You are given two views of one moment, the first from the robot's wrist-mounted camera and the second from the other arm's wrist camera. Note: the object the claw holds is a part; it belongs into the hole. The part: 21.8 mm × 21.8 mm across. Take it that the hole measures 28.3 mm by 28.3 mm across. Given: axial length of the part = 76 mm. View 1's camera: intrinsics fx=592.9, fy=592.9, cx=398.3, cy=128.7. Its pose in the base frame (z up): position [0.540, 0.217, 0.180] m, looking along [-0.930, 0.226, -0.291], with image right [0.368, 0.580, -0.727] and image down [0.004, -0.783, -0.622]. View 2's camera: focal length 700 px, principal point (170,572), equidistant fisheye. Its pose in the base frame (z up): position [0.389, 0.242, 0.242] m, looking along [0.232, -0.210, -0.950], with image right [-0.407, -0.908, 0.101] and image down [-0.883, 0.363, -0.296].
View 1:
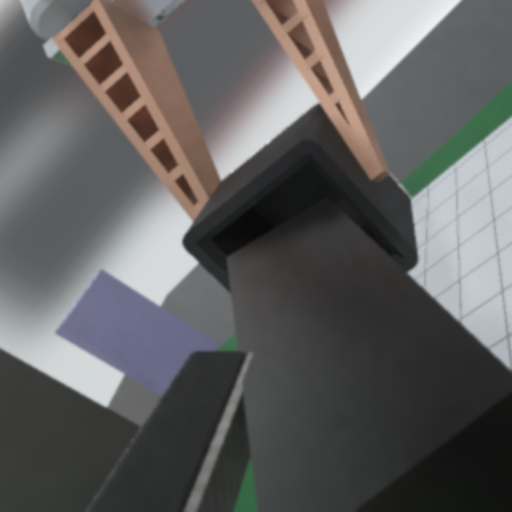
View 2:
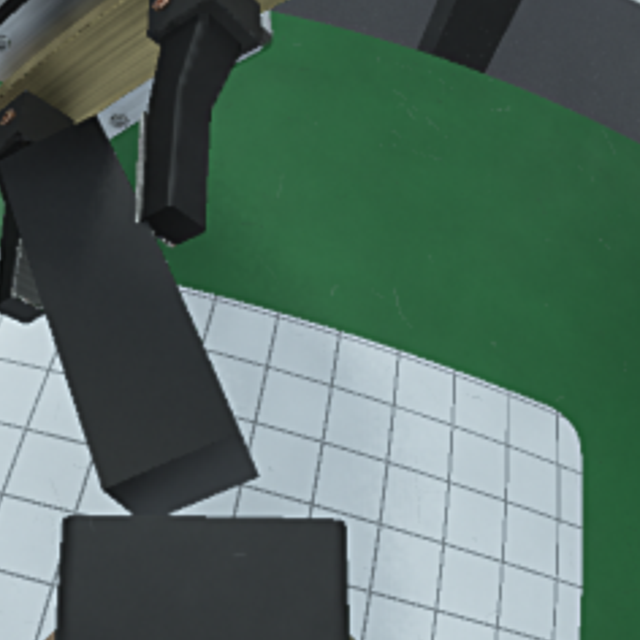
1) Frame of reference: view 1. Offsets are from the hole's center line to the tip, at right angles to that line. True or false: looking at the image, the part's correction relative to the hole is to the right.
False
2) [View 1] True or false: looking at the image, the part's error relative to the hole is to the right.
True
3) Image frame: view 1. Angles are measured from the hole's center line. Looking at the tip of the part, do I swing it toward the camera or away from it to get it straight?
Toward
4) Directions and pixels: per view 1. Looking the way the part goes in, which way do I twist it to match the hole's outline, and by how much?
Counterclockwise, 13°
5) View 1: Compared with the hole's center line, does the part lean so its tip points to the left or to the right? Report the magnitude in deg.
left, 13 deg
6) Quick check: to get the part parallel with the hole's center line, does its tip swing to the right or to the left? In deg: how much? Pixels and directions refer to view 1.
right, 13 deg
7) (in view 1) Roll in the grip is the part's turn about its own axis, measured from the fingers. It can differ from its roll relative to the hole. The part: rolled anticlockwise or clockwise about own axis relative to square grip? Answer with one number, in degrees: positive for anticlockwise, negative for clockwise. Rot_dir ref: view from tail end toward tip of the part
29
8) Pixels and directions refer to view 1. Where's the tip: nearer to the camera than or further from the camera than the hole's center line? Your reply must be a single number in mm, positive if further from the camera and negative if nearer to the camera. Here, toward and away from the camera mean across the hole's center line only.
-2
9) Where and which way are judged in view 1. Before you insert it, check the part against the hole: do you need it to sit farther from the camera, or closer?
Farther
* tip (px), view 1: (305,272)
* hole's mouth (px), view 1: (301,251)
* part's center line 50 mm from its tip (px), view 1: (374,402)
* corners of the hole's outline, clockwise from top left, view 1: (207,243), (307,164), (393,258), (296,330)
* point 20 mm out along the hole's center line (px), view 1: (288,304)
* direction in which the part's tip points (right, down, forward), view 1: [-0.31, -0.07, 0.95]
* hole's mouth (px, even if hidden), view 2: (203,553)
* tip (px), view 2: (187,482)
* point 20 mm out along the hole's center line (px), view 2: (205,434)
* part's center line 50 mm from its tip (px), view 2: (99,254)
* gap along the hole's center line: 12 mm
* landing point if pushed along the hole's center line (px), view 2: (185,553)
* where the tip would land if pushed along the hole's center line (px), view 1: (311,244)
